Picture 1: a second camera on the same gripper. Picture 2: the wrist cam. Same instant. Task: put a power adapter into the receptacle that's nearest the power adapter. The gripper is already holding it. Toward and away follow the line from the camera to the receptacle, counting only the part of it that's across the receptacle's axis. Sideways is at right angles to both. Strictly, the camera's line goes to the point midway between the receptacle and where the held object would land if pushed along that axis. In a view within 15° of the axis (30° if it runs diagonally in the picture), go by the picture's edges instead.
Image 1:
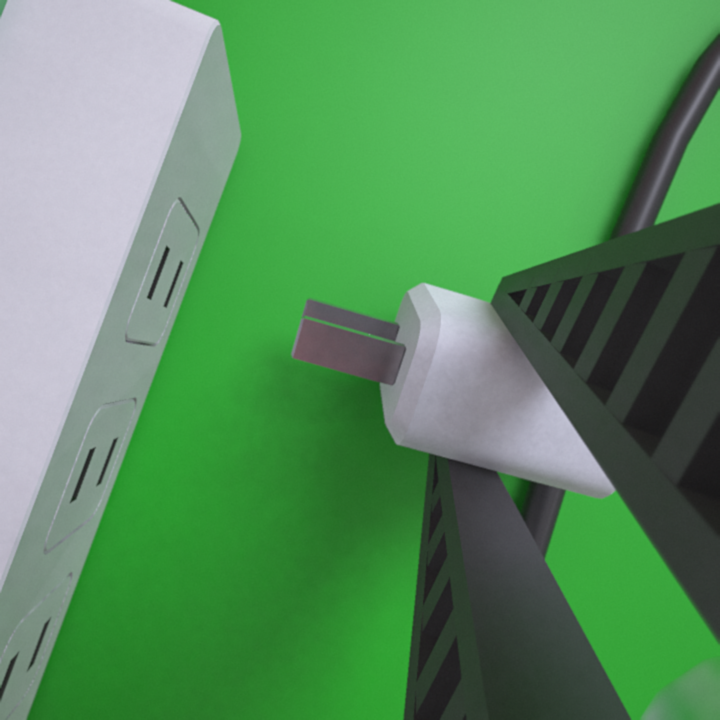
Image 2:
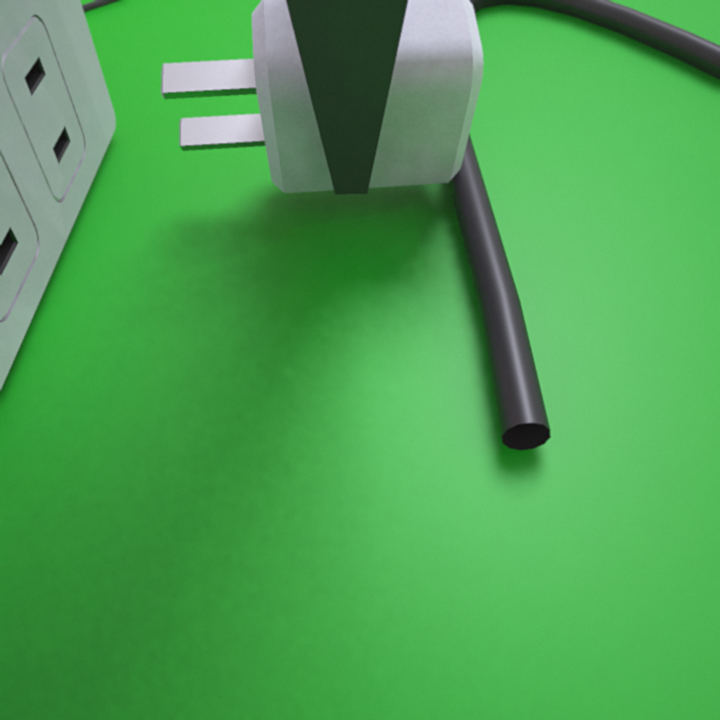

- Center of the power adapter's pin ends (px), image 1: (299, 325)
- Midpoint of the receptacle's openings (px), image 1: (166, 278)
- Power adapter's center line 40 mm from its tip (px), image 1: (537, 393)
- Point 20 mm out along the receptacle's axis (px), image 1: (290, 324)
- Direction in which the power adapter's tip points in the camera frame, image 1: [-0.96, -0.27, -0.10]
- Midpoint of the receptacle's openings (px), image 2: (49, 111)
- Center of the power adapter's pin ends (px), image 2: (171, 109)
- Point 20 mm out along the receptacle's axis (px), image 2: (163, 109)
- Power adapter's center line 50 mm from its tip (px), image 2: (452, 93)
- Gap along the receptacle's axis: 21.3 mm
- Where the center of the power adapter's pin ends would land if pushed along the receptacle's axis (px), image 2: (50, 111)
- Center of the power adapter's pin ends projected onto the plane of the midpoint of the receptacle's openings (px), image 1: (167, 277)
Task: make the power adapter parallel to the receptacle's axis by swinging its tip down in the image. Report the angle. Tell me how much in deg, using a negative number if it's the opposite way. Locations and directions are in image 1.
-4
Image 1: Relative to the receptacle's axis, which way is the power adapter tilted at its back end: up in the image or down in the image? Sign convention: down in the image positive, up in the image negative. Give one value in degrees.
-4
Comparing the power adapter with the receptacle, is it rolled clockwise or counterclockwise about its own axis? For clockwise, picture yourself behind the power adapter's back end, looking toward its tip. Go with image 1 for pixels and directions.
Counterclockwise
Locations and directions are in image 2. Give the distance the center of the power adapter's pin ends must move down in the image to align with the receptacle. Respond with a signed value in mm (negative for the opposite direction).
0.0
